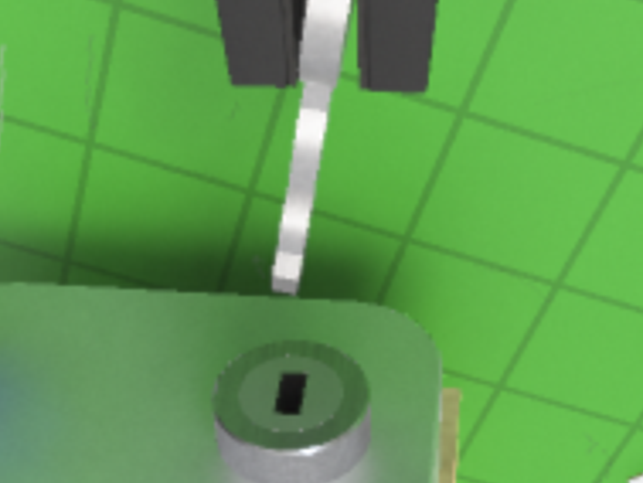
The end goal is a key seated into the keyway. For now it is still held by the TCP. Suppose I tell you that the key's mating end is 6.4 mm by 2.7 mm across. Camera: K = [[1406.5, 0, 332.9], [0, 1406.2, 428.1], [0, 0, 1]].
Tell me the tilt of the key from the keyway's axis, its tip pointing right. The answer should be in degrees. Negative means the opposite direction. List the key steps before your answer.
Tip at (284, 287)
30 mm back along its center line: (328, 30)
If it were straight, that would be at (266, 52)
The difference has a component of 64.6 px right
At about 10.36 px/mm, that's 64.6 / 10.36 = 6.2 mm
Its back end leans asin(6.2 / 30) = 12° that way, so its tip points left
=> -12
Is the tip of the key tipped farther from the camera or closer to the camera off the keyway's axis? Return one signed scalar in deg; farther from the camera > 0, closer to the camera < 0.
-9
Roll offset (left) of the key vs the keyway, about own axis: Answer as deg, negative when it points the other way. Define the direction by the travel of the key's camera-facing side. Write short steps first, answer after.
Across its tip, its midline runs from (272, 285) to (296, 289)
Matched to the keyway, that would run from (272, 285) to (296, 289)
So it's rolled about 0°
=> 0
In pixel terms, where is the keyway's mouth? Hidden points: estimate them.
(290, 393)
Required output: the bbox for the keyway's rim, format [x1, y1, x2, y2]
[273, 371, 308, 415]
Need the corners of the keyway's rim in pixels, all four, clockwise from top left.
(281, 371), (308, 373), (300, 415), (273, 413)
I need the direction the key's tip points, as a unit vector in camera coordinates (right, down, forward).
[-0.16, 0.78, 0.60]
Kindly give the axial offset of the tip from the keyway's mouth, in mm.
15.3 mm
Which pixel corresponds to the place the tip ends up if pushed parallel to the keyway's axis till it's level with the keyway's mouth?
(292, 383)
